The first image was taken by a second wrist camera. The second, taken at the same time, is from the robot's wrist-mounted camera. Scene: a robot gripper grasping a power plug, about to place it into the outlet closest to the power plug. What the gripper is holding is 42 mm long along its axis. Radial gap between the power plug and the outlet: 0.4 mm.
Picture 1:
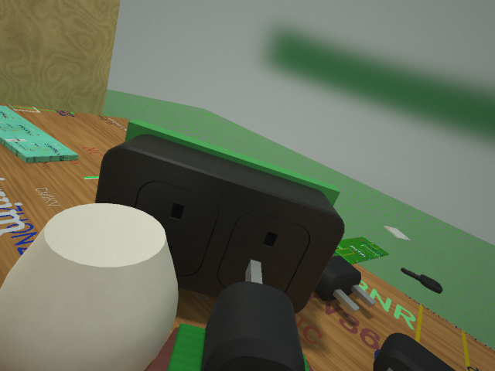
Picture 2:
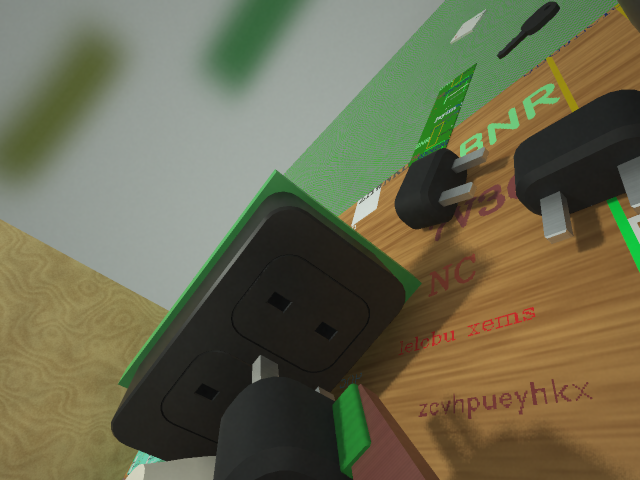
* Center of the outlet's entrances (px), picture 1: [262, 258]
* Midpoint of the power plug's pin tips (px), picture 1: [243, 288]
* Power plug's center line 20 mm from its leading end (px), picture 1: [243, 331]
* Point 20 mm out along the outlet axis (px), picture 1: [264, 287]
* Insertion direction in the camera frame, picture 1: [0.00, -0.35, 0.94]
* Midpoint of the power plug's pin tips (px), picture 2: [294, 379]
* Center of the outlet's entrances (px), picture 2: [303, 317]
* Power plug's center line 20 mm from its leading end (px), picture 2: [302, 432]
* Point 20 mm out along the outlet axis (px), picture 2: [311, 349]
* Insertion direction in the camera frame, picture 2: [-0.17, -0.30, 0.94]
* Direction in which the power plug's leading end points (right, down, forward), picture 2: [-0.17, -0.30, 0.94]
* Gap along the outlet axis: 23.9 mm
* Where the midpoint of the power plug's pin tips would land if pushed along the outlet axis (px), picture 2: [288, 335]
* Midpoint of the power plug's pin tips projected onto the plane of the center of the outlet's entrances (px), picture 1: [244, 253]
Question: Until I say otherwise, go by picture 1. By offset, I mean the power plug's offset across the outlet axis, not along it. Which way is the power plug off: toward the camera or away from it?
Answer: Toward the camera, 3.4 mm.
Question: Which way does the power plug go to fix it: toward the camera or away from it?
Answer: Away from the camera, 3.4 mm.
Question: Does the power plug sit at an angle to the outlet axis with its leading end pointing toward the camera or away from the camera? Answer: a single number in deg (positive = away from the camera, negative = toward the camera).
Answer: 0
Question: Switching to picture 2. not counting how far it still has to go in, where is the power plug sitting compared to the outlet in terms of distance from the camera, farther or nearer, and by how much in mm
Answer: farther, 6.3 mm
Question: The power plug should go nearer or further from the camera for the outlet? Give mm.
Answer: Nearer, 6.3 mm.
